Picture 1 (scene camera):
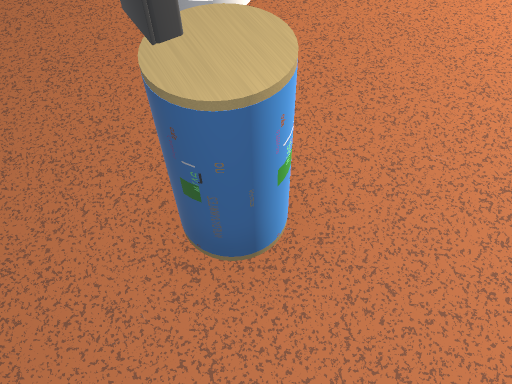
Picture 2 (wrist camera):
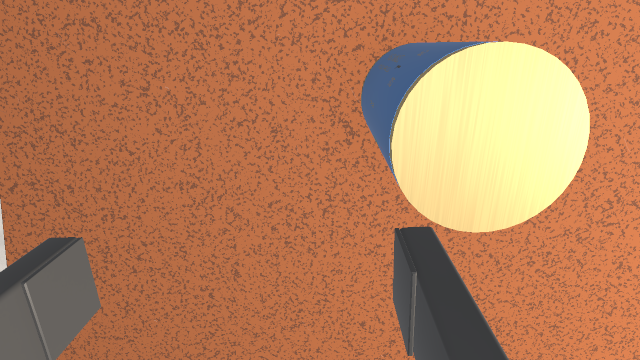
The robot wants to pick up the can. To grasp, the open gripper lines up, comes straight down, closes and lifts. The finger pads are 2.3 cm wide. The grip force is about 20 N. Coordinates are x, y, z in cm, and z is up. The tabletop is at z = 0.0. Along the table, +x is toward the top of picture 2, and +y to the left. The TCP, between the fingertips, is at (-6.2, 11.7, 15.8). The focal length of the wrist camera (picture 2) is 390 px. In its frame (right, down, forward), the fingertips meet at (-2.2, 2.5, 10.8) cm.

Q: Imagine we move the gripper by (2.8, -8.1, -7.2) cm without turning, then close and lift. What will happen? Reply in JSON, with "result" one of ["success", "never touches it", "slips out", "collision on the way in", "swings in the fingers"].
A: {"result": "success"}

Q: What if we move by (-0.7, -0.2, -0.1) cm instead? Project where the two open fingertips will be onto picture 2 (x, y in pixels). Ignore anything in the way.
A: (107, 291) and (398, 283)

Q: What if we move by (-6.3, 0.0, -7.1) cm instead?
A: (196, 301) and (362, 297)

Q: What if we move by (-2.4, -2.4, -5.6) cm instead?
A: (229, 248) and (423, 242)

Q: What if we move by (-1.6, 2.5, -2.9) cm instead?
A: (78, 265) and (308, 259)

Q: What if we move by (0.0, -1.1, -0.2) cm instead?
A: (136, 269) and (433, 261)

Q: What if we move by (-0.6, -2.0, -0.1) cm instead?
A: (166, 288) and (461, 280)

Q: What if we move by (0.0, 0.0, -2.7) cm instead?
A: (136, 229) and (380, 222)
